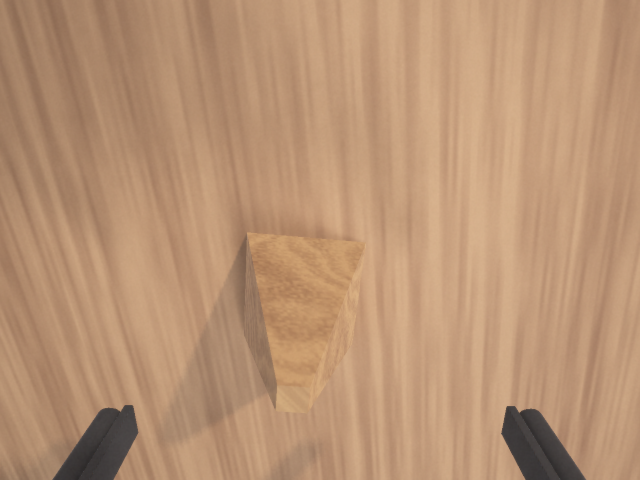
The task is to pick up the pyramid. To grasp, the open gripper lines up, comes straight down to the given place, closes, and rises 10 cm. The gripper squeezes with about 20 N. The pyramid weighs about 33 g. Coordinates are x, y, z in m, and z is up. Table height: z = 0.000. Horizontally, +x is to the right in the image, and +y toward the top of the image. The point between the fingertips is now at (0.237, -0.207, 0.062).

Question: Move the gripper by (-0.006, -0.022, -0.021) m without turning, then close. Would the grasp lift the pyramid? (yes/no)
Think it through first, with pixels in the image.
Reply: Open fingertips: (154, 422) and (447, 423)
Their height above the table: 0.041 m
Way in: clear.
Between the pads: nothing. They close 0.013 m to the side of it.
Answer: no

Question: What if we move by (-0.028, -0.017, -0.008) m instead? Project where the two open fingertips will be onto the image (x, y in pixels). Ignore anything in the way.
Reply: (64, 441) and (391, 442)

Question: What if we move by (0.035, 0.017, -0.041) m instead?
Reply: (278, 293) and (561, 294)

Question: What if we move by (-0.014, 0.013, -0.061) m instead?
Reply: (160, 278) and (409, 278)

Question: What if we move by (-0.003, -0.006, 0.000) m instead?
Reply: (127, 434) and (487, 435)
